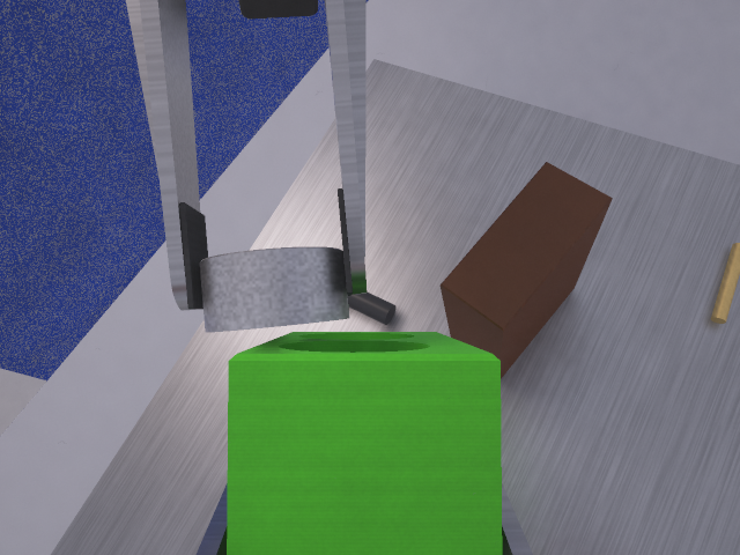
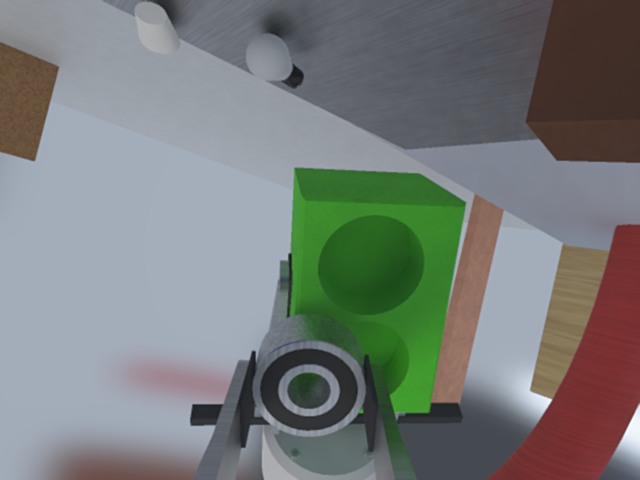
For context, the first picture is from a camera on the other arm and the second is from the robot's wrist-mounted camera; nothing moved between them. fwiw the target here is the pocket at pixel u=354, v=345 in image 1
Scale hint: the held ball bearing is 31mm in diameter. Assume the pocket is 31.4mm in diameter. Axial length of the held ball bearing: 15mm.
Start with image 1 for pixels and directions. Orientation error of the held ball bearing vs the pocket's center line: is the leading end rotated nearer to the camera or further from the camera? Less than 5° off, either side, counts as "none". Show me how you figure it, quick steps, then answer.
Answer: If it were straight, the held ball bearing would be seen about 88° from end-on
It's seen about 89° from end-on
Its rear end leans 89 - 88 = 1° further from the camera, so its leading end points nearer to the camera
=> none

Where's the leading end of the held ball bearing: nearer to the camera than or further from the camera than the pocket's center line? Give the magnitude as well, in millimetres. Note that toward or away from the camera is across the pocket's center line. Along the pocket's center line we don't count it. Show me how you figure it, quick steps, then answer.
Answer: Image 1: leading end at (279, 324), pocket at (354, 345)
Image 2: leading end at (310, 359), pocket at (360, 365)
Let g be the gap along the axis, d the offset away from image 1's camera, and s the offset to the right in image 1
s ≈ -16.1 mm
In image 1 it looks 4.5 mm out along the axis: 1.0 g + 0.08 d + 0.01 s = 4.5
In image 2 it looks -5.8 mm out along the axis: 0.59 g - 0.78 d + 0.21 s = -5.8
Solving: g = 4.2 mm, d = 6.2 mm
=> further, 6.2 mm

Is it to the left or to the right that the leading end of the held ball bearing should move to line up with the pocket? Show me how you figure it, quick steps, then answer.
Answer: Leading end at (279, 324), pocket at (354, 345)
Gap along the axis ≈ 4.1 mm
Pushed straight in, it lands at (278, 343)
Its miss has a component of 75.8 px to the left
Scale that way ≈ 4.7 px/mm
Offset = 75.8 / 4.7 = 16.1 mm
=> right

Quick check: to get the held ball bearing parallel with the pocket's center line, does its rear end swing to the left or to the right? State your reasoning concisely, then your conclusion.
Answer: Leading end at (279, 324)
10 mm back along its center line: (274, 279)
If it were straight, that would be at (279, 279)
The difference has a component of 4.3 px to the left
At about 4.62 px/mm, that's 4.3 / 4.62 = 0.9 mm
Its rear end leans asin(0.9 / 10) = 5° that way, so its leading end points to the right
=> right
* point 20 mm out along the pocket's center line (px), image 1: (354, 250)
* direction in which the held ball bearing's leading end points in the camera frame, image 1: [0.09, 0.99, -0.04]
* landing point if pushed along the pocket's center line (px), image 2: (308, 352)
